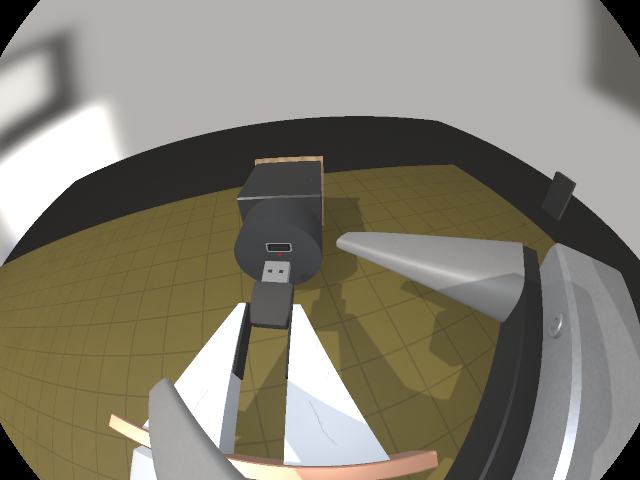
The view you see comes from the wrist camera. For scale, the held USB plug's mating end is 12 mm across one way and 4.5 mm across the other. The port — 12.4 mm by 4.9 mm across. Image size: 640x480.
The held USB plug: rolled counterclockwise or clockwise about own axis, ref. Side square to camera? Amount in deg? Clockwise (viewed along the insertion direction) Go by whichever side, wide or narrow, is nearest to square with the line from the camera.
Counterclockwise, 14 degrees
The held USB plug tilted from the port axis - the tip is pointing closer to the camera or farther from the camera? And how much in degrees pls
Closer, 12 degrees
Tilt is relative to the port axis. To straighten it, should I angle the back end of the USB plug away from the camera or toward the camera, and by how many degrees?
Toward the camera, 12 degrees
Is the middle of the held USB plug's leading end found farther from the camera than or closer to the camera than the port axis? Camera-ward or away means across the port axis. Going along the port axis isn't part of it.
Closer
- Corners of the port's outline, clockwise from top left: (266, 244), (289, 243), (290, 250), (268, 250)
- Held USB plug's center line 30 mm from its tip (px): (269, 322)
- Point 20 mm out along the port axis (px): (273, 275)
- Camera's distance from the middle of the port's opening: 12.3 cm
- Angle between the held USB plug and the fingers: 12 degrees
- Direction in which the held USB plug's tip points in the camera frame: [0.04, -0.78, 0.62]
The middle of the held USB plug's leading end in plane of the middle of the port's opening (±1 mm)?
No
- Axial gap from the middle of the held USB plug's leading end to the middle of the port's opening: 13.9 mm
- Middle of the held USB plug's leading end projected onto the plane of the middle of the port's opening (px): (281, 244)
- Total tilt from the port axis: 12 degrees
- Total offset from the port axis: 2.6 mm
